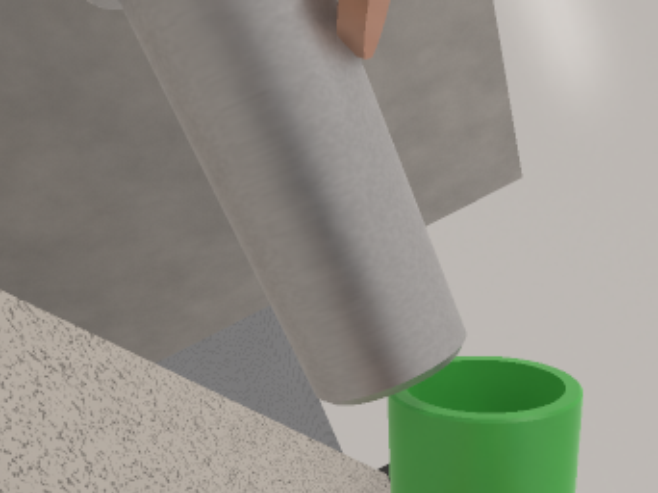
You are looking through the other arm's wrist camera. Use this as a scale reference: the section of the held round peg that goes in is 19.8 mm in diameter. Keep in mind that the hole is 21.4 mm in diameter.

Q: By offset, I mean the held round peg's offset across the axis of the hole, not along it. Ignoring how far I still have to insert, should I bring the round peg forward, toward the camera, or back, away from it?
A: I should bring it back.

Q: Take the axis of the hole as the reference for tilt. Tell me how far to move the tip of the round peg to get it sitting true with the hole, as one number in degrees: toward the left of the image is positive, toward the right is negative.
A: 21°

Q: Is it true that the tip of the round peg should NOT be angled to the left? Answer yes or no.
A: no

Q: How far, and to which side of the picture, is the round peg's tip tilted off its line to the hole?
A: 21° to the right

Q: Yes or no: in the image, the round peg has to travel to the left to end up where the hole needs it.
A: No

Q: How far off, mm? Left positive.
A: 12 mm
